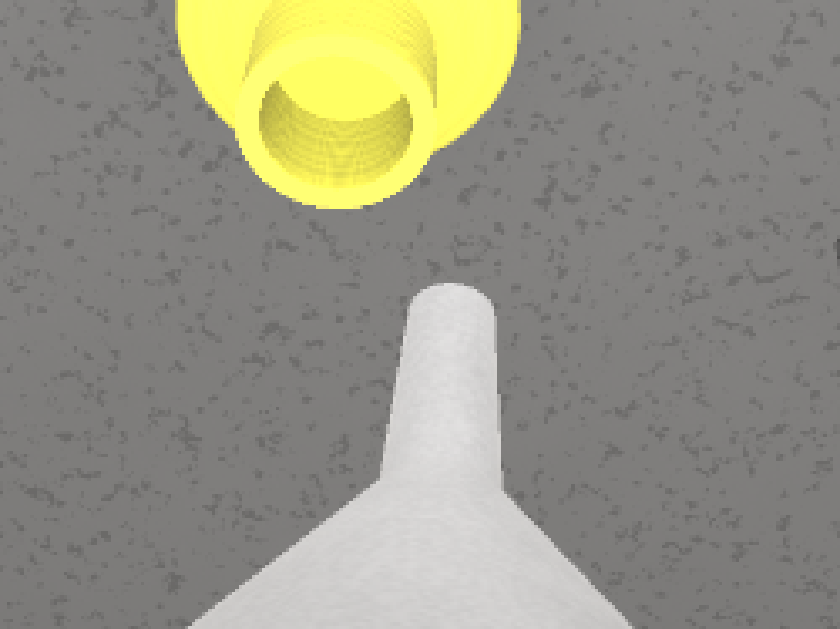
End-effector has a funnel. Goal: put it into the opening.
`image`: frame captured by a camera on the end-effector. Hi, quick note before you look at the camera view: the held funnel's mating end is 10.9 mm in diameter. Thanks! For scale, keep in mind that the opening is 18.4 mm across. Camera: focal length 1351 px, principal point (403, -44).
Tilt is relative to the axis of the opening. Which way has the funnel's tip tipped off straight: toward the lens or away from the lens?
Toward the lens, by 4°.

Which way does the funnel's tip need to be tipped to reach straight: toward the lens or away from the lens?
Away from the lens, by 4°.

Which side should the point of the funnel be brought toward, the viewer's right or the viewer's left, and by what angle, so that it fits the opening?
The viewer's left, 3°

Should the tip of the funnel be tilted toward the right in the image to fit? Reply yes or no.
no

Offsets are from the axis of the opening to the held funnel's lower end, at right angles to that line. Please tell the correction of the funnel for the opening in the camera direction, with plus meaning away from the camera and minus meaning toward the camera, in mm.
-4.2 mm

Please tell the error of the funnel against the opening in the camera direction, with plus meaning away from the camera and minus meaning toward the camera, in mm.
+4.2 mm

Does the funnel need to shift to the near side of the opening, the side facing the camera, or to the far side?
near

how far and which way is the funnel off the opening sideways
13.6 mm right

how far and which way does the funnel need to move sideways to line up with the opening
13.6 mm left
